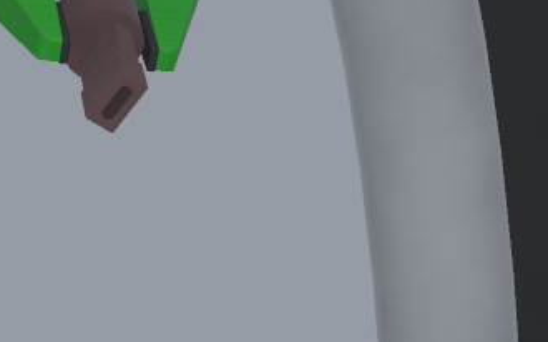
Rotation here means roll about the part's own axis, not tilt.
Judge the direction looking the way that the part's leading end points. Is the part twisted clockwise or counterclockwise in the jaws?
Counterclockwise
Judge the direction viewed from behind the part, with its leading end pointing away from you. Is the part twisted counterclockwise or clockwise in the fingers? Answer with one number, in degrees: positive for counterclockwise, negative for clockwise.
+26.3
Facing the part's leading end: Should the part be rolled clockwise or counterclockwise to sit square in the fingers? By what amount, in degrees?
Counterclockwise, 26.3°
